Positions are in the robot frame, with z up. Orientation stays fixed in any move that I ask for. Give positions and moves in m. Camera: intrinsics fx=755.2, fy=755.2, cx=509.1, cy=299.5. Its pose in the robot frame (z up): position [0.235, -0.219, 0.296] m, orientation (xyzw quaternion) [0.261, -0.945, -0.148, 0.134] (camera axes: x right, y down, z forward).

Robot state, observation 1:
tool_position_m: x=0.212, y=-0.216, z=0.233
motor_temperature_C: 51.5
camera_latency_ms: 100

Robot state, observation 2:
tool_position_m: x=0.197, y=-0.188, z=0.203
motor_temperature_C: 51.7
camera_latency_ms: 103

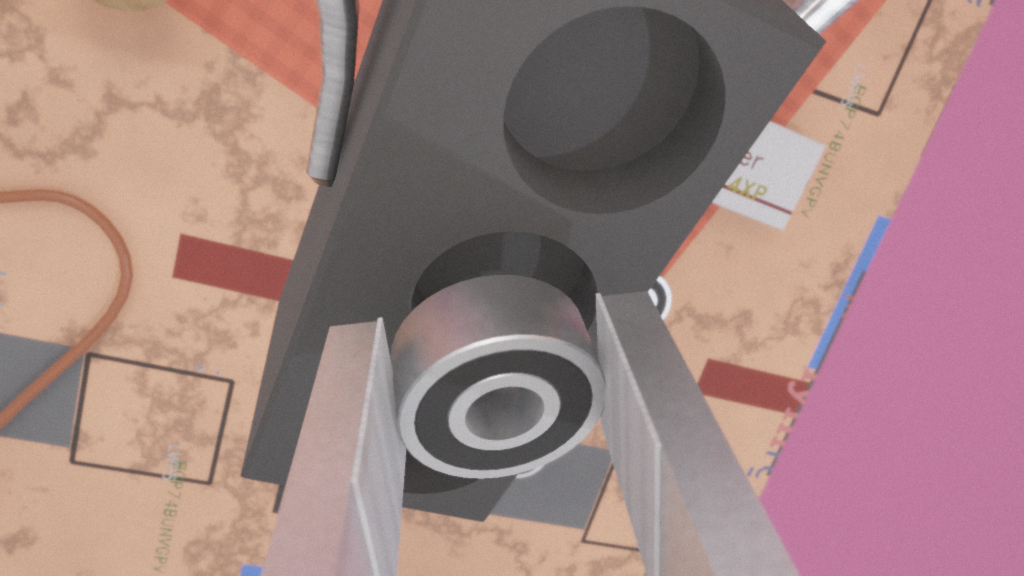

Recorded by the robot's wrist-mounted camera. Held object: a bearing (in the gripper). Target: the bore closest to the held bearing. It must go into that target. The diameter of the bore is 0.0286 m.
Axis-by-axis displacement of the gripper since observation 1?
x=-0.015, y=0.028, z=-0.030
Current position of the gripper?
x=0.197, y=-0.188, z=0.203
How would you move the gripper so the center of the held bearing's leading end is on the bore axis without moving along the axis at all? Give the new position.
x=0.195, y=-0.190, z=0.203
